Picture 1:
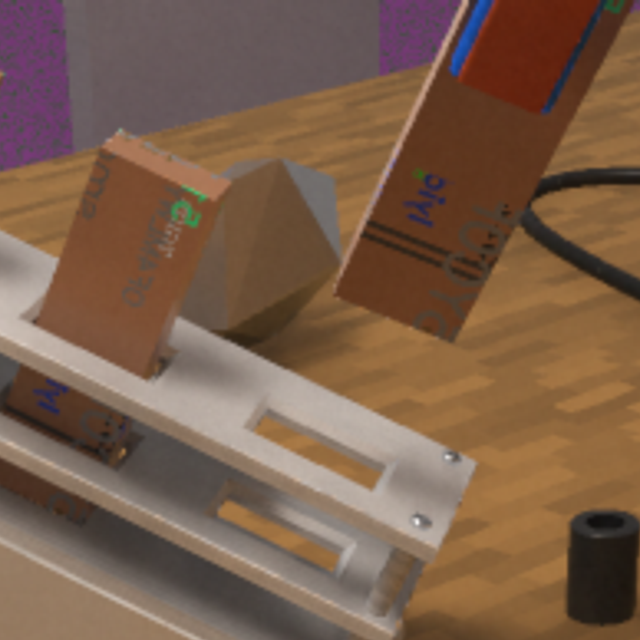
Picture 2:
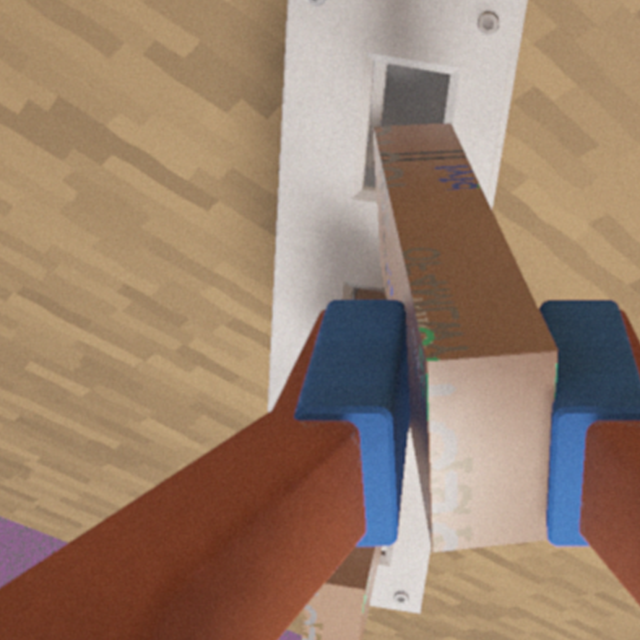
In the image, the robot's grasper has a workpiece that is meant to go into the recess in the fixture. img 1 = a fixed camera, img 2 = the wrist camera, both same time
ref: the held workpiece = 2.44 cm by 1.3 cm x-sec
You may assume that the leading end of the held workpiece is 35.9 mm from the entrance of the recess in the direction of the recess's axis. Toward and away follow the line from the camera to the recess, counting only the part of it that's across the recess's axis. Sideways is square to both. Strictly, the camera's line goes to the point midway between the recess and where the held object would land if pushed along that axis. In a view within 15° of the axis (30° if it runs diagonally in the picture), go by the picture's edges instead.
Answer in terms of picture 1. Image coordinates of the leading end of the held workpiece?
[397, 301]
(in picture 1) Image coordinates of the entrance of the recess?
[322, 443]
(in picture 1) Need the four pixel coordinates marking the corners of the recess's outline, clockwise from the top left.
[271, 400], [390, 458], [374, 487], [252, 428]
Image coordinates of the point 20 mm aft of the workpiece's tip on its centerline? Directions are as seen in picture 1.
[439, 215]
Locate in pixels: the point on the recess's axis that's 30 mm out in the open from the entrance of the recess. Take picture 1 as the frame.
[384, 313]
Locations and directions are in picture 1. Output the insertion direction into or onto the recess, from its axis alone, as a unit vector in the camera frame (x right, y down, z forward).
[-0.32, 0.74, 0.59]
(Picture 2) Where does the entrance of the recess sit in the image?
[403, 136]
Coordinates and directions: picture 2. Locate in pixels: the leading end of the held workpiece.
[414, 195]
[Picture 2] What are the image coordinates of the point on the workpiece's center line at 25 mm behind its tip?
[432, 254]
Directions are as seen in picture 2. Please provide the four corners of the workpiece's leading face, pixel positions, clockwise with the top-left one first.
[372, 126], [451, 122], [452, 258], [380, 262]
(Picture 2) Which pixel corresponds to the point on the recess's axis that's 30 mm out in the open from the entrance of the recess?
[382, 185]
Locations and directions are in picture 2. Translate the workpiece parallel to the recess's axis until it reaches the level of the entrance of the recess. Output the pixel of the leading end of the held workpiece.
[434, 133]
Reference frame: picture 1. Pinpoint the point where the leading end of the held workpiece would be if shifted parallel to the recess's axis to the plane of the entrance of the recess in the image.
[321, 458]
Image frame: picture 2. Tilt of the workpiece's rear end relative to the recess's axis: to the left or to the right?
right
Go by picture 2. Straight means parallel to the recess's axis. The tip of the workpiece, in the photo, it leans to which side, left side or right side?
left
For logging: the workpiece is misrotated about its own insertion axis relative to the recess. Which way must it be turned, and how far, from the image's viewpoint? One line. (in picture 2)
clockwise 9 degrees
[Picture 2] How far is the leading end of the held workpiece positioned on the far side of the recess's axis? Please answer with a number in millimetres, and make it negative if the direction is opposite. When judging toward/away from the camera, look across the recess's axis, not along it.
-2.9
